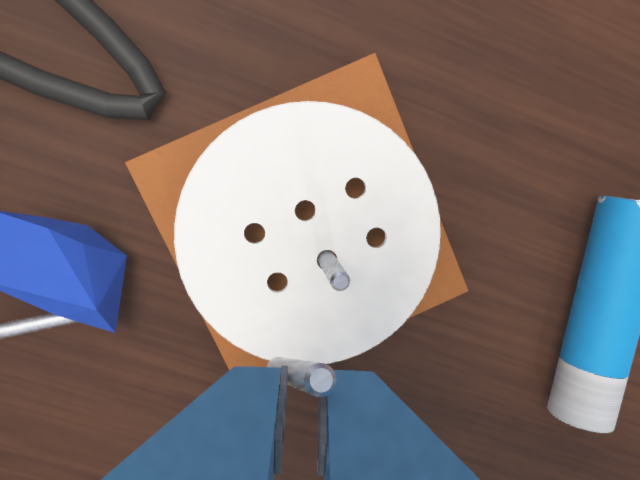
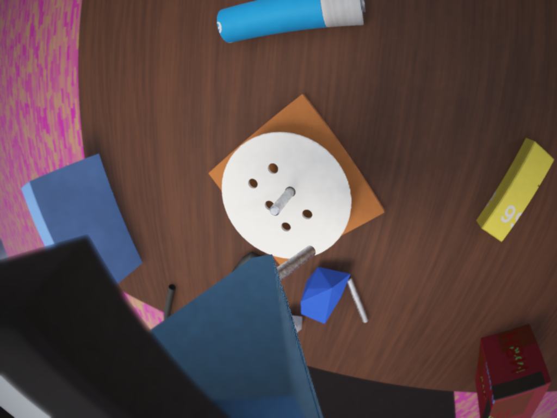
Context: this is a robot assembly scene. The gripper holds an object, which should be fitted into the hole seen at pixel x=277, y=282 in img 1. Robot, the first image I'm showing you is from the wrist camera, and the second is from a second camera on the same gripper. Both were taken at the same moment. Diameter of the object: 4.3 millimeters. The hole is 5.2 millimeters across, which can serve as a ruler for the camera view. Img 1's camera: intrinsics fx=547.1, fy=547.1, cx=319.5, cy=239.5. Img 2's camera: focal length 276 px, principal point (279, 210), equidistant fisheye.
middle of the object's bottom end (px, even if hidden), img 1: (277, 368)
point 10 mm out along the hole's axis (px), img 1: (278, 292)
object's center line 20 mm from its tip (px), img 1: (296, 373)
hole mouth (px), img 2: (307, 214)
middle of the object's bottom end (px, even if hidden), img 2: (311, 250)
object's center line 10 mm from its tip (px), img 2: (295, 261)
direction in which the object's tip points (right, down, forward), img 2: [0.63, -0.30, 0.71]
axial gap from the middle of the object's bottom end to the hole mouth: 31.6 mm
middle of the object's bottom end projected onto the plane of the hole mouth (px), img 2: (326, 214)
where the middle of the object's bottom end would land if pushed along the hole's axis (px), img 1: (273, 318)

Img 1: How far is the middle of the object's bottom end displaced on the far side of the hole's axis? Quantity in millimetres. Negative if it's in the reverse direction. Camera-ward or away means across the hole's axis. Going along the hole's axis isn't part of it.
9.1

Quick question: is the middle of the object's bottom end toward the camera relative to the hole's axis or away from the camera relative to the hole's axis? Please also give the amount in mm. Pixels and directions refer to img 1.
9.1 mm away

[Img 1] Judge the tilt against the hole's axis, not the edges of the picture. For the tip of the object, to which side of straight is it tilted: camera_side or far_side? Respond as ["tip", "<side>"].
["tip", "far_side"]
